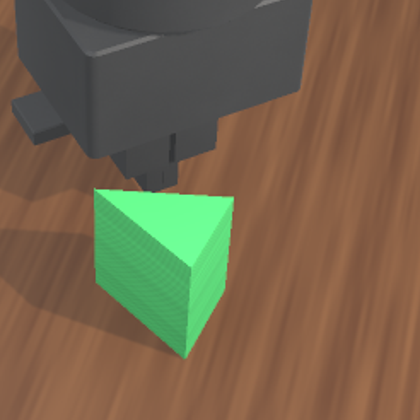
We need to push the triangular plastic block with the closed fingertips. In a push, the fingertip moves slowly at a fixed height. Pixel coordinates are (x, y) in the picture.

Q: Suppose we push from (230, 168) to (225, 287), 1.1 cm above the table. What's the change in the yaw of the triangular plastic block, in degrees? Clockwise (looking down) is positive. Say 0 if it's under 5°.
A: 59
